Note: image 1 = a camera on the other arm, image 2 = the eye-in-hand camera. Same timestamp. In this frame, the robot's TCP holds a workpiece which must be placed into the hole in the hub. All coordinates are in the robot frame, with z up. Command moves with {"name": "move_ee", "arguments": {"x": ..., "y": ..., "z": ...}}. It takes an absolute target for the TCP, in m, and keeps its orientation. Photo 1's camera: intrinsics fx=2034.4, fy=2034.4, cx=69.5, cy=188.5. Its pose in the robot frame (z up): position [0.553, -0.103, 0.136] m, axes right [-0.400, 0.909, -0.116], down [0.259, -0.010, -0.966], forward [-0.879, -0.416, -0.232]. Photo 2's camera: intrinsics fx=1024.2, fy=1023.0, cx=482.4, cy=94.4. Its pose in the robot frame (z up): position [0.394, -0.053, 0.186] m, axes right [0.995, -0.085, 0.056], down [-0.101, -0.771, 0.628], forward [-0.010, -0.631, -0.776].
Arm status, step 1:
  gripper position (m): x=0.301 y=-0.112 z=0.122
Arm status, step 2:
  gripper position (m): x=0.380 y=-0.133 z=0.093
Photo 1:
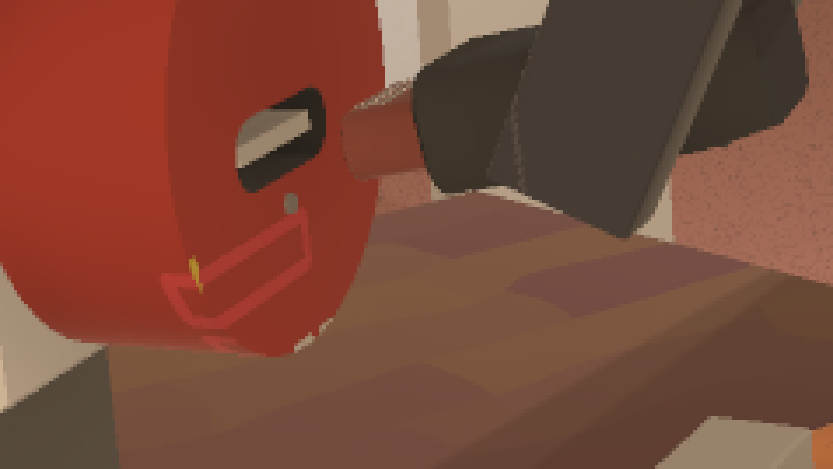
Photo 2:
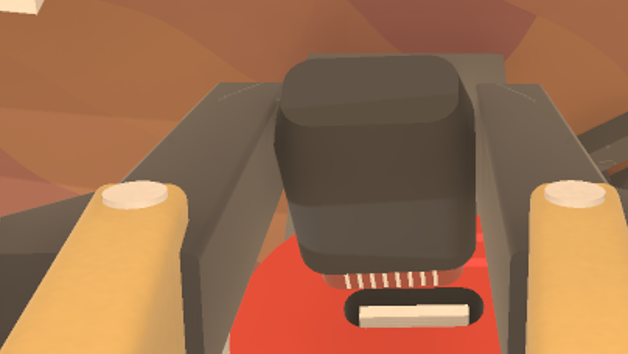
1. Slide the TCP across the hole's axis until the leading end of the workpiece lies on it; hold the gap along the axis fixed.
{"name": "move_ee", "arguments": {"x": 0.383, "y": -0.133, "z": 0.093}}
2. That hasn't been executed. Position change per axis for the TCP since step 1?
x=0.079 y=-0.021 z=-0.029
